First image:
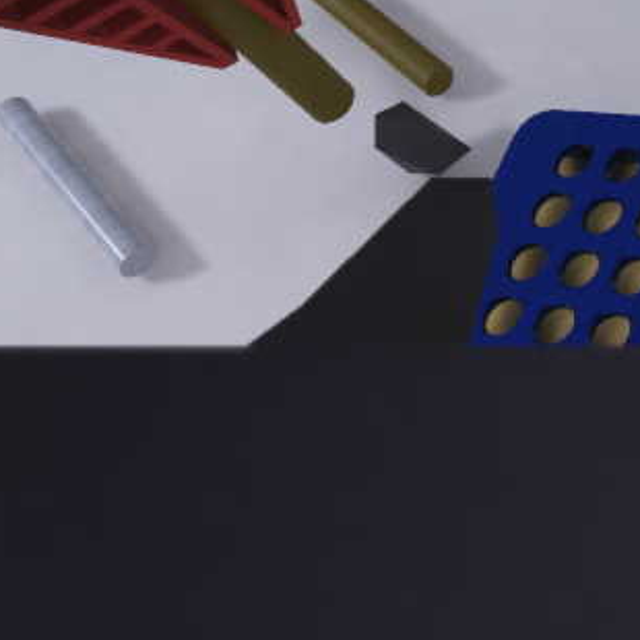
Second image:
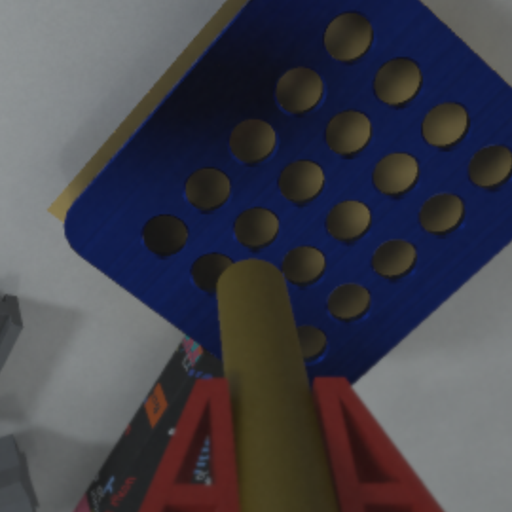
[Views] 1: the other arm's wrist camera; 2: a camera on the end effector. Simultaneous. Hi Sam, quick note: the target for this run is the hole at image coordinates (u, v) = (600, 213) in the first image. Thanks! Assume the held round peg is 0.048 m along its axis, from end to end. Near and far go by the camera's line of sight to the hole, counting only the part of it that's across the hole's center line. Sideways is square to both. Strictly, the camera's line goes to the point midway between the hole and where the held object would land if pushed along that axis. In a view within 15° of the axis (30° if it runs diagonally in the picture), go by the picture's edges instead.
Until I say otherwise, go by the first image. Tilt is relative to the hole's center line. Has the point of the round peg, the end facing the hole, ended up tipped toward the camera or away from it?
Away from it
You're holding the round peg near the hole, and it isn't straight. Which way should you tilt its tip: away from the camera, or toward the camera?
toward
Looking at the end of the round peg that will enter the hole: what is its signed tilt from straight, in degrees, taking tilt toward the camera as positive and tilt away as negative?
-6.0°
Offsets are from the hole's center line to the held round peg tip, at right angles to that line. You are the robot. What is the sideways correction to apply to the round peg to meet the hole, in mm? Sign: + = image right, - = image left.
+25.6 mm
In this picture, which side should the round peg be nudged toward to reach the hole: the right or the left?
It should be nudged toward the right.
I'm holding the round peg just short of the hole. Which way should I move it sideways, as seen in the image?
Right.
